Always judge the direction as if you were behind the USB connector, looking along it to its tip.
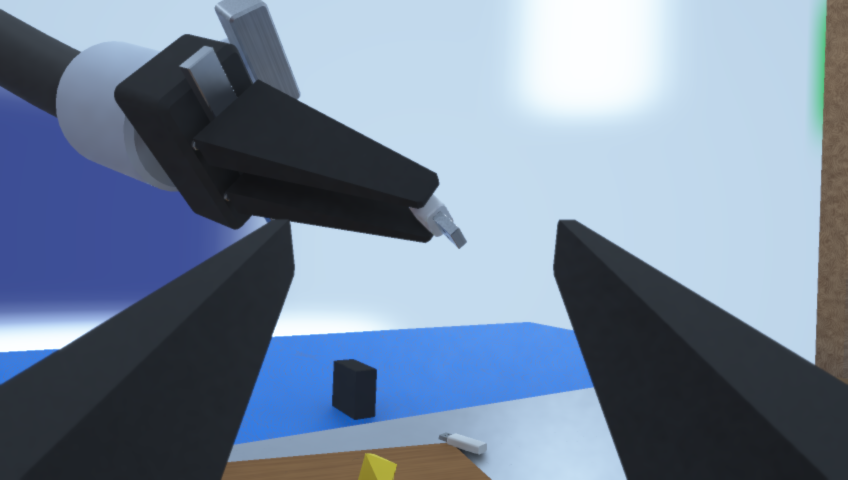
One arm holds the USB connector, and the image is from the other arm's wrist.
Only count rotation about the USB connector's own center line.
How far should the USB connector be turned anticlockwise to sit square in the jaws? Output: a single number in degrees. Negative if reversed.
14.5
